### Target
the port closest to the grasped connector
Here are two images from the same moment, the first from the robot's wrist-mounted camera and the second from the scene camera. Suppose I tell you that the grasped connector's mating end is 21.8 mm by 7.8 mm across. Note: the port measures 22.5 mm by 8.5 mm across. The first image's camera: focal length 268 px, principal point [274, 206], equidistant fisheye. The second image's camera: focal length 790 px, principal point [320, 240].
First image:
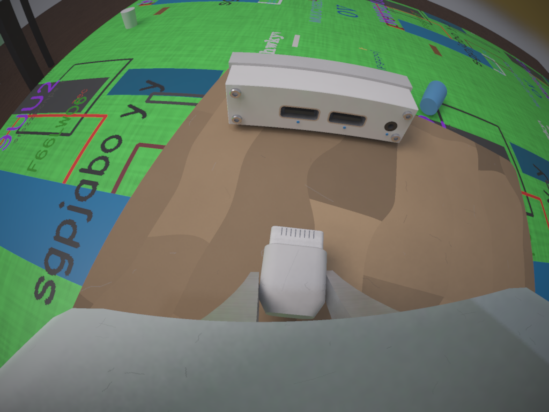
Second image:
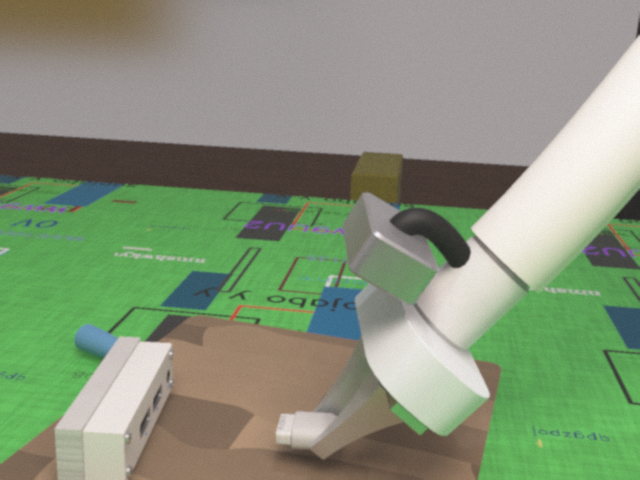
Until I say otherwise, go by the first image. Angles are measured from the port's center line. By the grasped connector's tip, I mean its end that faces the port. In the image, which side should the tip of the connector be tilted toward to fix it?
Left
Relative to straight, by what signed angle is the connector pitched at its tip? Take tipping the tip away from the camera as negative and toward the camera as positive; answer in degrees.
-2.1°
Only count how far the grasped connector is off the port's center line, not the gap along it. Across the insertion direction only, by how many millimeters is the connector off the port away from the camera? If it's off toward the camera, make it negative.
-1.2 mm
